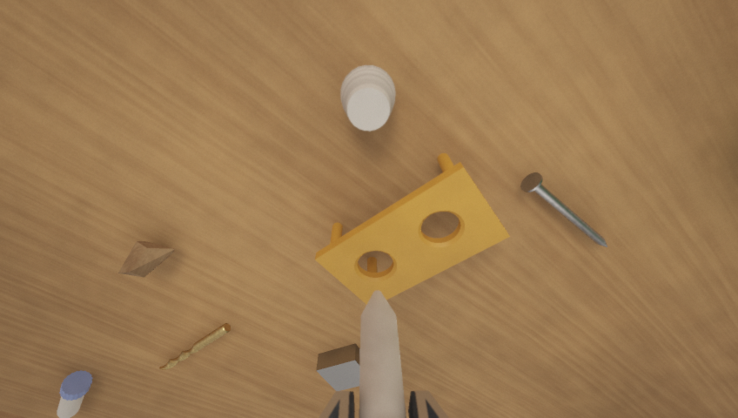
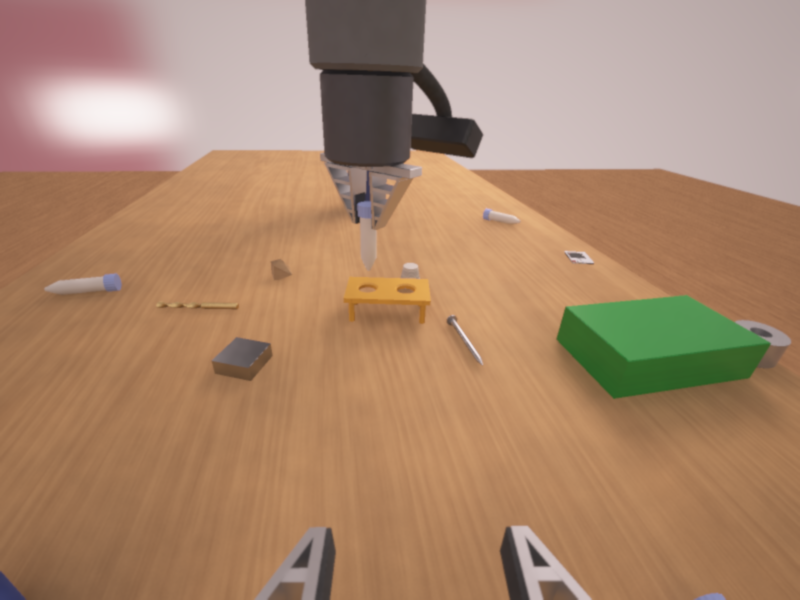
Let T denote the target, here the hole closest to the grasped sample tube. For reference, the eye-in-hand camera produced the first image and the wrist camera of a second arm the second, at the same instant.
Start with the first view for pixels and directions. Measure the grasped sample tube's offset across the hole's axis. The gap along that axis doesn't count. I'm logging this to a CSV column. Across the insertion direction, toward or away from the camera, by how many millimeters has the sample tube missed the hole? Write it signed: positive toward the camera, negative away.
1.4

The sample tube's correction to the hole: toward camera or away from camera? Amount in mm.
Away from camera, 1.4 mm.
